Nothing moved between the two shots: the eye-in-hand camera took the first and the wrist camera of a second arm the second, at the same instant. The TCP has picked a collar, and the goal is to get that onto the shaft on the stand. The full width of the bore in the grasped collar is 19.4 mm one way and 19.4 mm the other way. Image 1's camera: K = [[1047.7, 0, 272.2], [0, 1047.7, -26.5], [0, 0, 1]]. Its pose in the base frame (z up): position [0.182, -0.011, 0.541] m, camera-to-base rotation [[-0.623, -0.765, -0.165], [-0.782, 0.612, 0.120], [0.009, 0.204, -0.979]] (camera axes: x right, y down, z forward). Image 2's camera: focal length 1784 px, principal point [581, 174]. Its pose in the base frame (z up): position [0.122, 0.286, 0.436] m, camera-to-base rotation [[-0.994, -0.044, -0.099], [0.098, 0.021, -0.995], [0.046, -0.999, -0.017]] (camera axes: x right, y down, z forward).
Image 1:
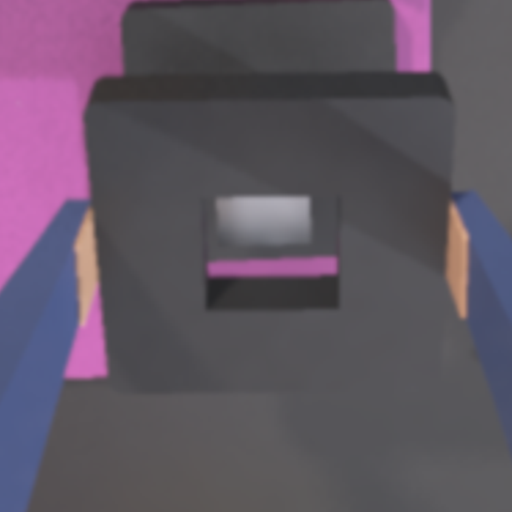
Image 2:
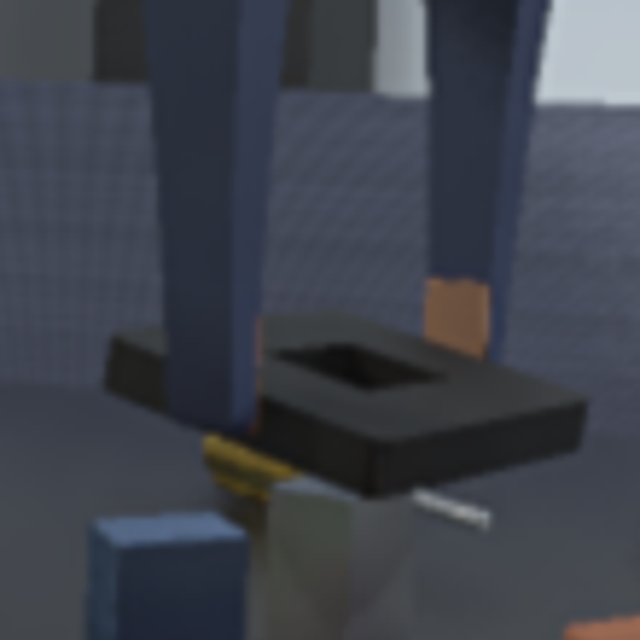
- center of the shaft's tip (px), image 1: [263, 202]
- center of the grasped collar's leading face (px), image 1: [271, 221]
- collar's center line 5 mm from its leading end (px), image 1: [271, 242]
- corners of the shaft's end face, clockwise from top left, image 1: [214, 160], [307, 156], [311, 243], [219, 247]
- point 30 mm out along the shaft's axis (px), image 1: [263, 298]
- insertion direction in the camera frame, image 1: [-0.01, -0.20, 0.98]
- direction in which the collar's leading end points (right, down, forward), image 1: [0.00, -0.37, 0.93]
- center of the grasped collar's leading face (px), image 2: [347, 420]
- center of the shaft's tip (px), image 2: [344, 485]
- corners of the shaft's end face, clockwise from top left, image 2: [270, 485], [335, 471], [416, 485], [353, 500]
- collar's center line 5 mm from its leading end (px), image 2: [354, 386]
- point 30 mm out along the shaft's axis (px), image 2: [353, 273]
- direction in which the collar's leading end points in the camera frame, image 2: [-0.19, 0.97, 0.12]
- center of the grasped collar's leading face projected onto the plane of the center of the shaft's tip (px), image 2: [345, 483]
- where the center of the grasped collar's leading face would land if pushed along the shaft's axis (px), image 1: [271, 196]
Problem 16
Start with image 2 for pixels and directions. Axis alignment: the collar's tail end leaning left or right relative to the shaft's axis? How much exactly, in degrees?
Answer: right, 7°
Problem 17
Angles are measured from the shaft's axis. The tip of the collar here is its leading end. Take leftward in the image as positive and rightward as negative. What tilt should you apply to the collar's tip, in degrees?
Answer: -7°
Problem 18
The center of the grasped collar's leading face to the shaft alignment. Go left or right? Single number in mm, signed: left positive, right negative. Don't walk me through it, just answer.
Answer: 0
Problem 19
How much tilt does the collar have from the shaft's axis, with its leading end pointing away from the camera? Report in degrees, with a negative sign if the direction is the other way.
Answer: 7
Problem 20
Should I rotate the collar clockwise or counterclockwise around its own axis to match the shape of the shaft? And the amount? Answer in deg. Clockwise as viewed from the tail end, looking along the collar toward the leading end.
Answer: counterclockwise, 1°
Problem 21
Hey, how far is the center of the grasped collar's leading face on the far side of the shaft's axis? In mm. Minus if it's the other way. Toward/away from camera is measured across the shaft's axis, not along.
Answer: 2
